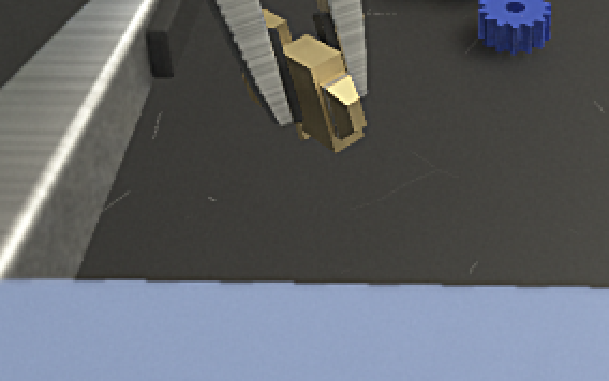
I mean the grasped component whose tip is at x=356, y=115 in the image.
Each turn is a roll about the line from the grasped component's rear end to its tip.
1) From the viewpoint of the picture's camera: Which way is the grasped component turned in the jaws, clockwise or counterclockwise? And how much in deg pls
counterclockwise, 6 deg

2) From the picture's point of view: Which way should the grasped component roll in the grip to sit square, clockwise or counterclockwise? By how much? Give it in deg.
clockwise, 6 deg

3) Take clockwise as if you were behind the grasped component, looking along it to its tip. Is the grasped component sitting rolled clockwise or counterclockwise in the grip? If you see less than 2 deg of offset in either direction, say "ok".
clockwise

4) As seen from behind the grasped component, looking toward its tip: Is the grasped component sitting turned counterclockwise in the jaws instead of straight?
no
